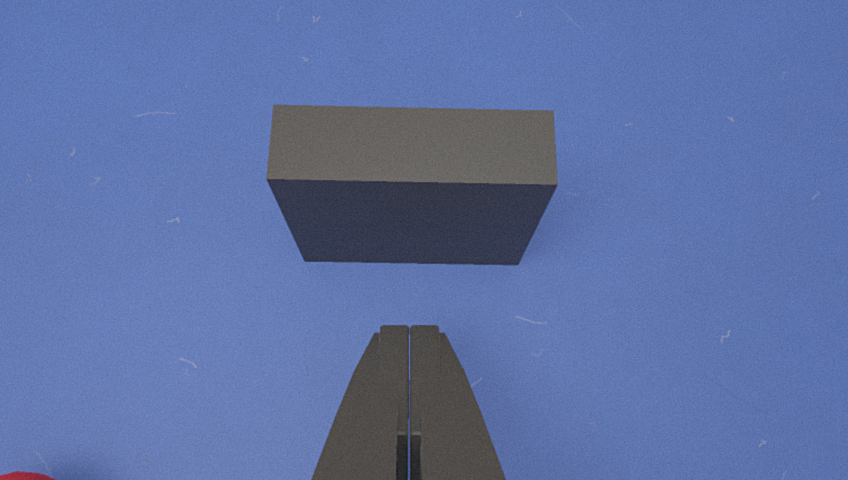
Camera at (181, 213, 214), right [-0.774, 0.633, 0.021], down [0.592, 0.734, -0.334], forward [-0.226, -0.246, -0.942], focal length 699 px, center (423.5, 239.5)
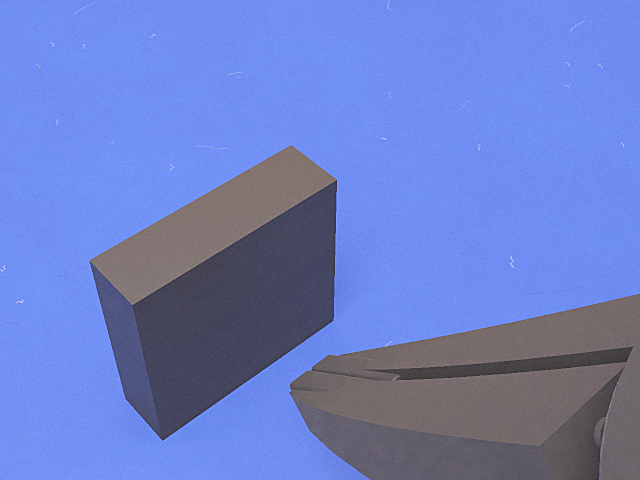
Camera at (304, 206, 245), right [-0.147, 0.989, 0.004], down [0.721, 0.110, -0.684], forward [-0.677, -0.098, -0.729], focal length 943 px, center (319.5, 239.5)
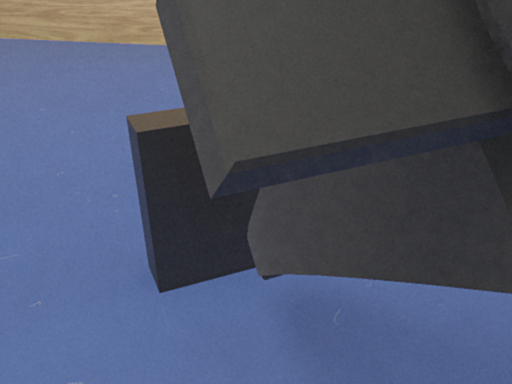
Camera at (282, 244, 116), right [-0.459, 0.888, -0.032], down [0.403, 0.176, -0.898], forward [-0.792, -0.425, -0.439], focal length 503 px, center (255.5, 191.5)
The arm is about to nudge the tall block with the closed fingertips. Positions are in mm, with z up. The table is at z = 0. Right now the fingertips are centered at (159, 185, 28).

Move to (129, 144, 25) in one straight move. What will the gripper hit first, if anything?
The tall block
